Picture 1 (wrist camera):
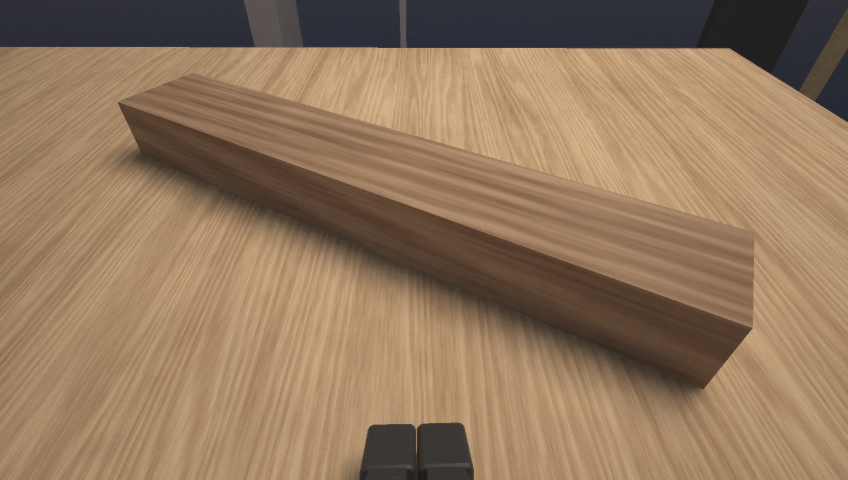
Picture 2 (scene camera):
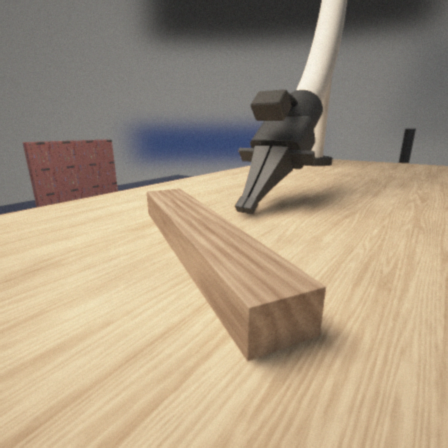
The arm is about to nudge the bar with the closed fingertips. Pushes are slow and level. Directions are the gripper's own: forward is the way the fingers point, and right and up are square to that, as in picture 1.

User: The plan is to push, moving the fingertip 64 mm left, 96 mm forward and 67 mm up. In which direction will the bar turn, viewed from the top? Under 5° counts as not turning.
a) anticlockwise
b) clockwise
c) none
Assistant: b
